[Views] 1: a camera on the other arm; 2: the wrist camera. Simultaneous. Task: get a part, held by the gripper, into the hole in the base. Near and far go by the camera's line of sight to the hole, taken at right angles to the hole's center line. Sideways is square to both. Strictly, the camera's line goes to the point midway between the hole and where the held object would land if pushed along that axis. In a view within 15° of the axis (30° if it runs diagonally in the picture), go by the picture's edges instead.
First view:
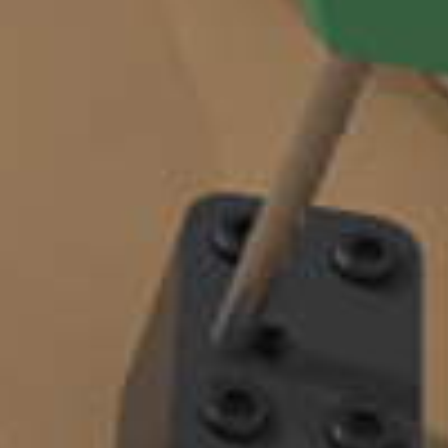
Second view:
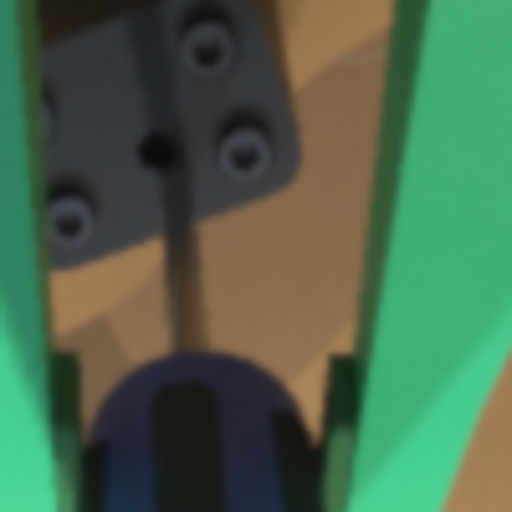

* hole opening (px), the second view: (156, 151)

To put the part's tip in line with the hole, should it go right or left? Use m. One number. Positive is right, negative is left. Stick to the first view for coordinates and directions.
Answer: 0.0032

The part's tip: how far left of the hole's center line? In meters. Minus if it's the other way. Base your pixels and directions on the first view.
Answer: 0.0032
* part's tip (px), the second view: (175, 183)
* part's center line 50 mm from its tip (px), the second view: (195, 422)

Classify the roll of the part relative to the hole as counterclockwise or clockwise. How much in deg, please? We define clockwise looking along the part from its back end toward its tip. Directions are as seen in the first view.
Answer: Hard to tell from this view: probably between 35.0° clockwise and 3.0° clockwise. I'd look again from closer, or from another side.
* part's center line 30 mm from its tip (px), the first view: (319, 129)
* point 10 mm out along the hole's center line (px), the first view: (300, 276)
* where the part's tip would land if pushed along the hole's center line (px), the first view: (229, 342)
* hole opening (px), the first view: (271, 342)
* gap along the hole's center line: 0.0002 m
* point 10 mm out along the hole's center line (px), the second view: (158, 192)
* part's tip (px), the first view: (230, 341)
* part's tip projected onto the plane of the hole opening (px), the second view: (175, 182)
